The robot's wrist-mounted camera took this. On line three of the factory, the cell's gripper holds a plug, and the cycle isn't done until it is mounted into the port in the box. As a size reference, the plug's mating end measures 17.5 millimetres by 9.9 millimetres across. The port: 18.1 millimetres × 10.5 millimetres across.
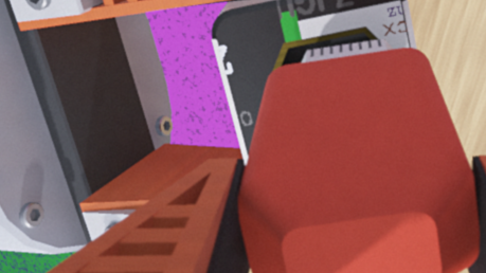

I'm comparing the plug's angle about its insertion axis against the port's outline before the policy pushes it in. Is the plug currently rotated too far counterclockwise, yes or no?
No.

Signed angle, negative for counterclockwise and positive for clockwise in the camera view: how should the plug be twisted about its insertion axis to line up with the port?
-3°

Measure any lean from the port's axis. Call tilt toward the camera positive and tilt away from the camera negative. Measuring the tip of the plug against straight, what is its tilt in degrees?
+2°

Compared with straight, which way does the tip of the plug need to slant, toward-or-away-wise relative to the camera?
Away from the camera

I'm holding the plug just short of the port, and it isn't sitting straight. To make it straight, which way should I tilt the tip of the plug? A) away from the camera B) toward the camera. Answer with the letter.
A

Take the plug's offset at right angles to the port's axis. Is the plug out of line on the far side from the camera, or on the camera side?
On the camera side, 0.7 mm.

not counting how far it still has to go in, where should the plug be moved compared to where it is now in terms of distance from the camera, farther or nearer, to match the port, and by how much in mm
farther, 0.7 mm

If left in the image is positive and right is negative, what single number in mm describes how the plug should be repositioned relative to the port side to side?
+2.9 mm

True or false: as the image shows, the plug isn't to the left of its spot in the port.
True

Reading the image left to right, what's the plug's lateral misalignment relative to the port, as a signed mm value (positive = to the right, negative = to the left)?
+2.9 mm
